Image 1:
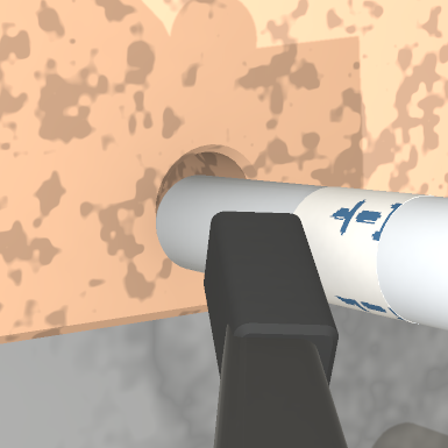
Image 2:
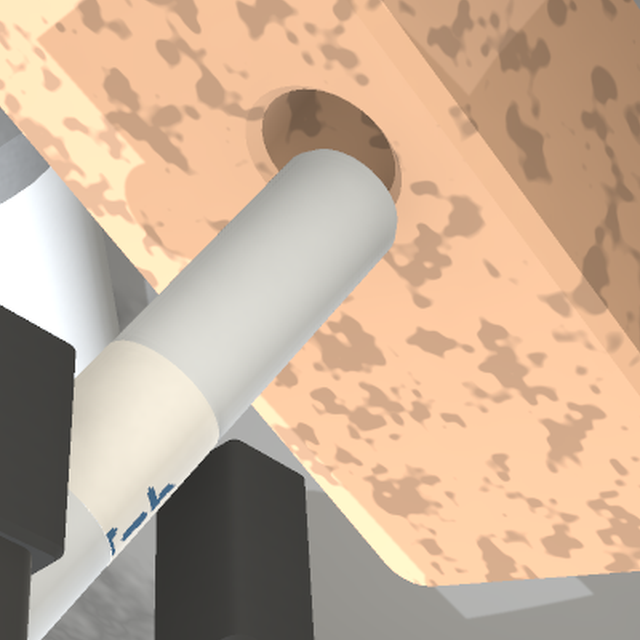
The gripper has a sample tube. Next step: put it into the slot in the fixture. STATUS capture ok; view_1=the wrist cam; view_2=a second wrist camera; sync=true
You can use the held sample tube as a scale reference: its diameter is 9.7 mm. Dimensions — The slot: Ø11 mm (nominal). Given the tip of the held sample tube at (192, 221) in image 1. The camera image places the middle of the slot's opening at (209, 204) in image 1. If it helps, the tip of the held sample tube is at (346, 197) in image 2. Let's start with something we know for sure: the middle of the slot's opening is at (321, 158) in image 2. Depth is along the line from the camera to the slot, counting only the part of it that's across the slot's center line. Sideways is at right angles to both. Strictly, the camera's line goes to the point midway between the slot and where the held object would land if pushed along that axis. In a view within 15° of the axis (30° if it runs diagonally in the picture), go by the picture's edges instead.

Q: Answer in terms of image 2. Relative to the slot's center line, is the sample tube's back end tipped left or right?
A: Left
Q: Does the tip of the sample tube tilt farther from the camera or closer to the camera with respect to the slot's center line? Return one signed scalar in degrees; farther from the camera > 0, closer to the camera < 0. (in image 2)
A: -5
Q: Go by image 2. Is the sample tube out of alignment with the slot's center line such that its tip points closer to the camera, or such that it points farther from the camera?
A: Closer
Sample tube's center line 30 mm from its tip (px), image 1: (394, 254)
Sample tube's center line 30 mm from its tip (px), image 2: (86, 475)
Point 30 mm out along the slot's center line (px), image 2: (107, 441)
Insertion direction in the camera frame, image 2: [0.52, -0.66, 0.54]
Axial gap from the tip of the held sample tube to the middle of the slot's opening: 1.6 mm
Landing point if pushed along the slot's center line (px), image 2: (356, 184)
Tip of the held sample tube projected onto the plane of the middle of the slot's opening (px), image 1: (184, 218)
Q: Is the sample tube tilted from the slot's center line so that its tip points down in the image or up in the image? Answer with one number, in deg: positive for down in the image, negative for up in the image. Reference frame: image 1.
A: 8
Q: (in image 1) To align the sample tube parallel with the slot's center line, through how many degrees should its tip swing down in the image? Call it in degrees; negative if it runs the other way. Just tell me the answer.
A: -8
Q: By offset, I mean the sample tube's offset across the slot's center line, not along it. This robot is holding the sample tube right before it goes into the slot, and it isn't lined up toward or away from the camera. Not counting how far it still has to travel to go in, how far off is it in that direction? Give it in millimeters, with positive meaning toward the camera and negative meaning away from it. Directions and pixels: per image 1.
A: +2.2 mm
